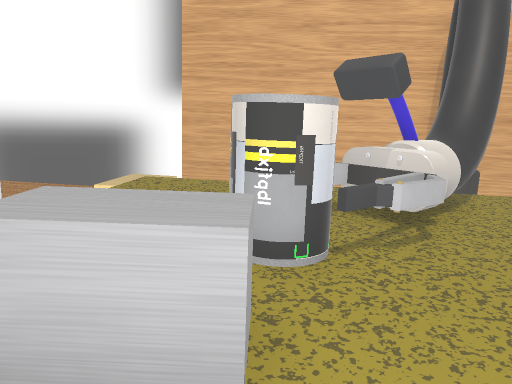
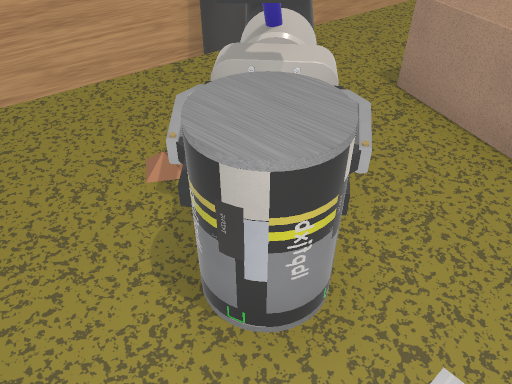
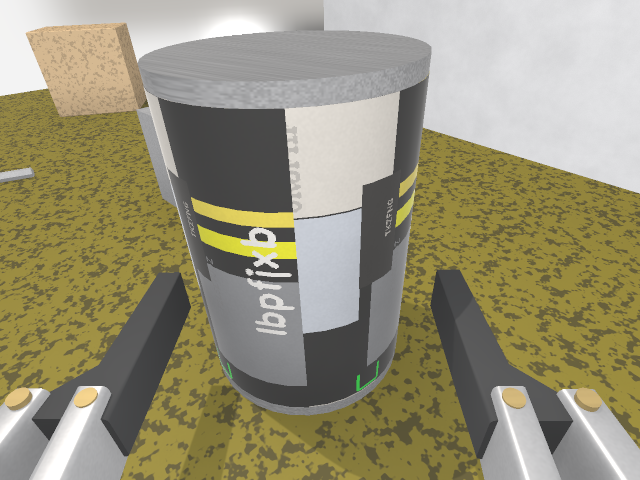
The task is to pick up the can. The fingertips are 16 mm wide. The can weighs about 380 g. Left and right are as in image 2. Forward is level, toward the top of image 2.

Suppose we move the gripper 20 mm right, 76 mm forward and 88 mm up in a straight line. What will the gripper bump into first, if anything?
Nothing
